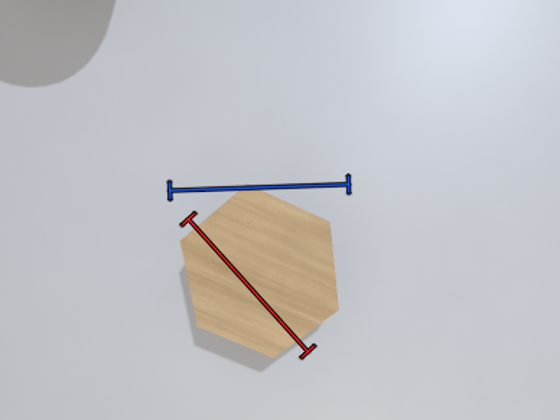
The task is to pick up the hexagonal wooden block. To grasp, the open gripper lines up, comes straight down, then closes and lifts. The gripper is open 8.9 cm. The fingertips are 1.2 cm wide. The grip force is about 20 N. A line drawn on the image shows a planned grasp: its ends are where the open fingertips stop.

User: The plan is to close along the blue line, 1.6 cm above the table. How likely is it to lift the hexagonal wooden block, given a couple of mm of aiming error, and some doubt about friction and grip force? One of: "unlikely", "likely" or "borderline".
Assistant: unlikely
